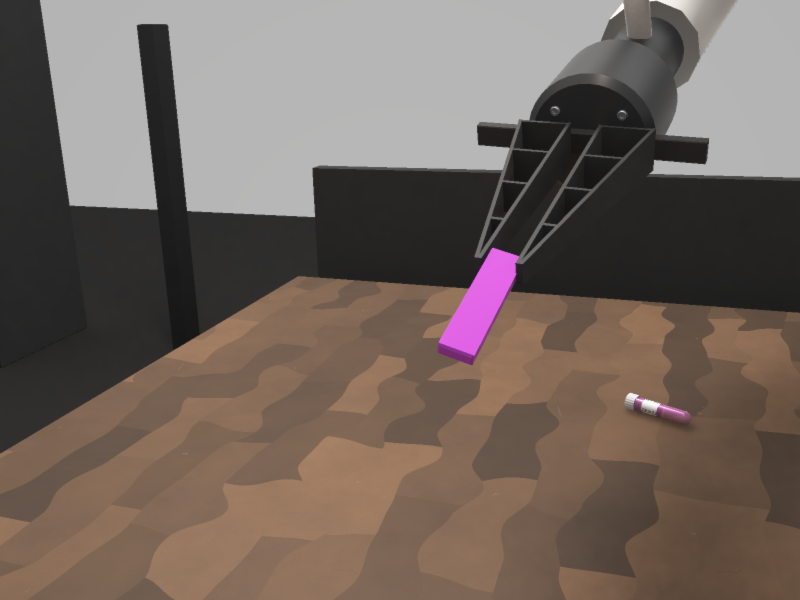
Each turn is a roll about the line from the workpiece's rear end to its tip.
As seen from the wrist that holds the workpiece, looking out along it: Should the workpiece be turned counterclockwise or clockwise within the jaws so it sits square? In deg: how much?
14.0° clockwise
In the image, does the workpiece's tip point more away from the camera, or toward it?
Toward
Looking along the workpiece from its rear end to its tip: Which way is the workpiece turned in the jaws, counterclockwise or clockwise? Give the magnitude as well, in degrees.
14.0° counterclockwise
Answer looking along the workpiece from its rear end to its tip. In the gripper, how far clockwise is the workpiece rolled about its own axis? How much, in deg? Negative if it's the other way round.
-14.0
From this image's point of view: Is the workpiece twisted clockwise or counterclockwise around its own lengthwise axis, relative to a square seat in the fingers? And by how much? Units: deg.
14.0° clockwise
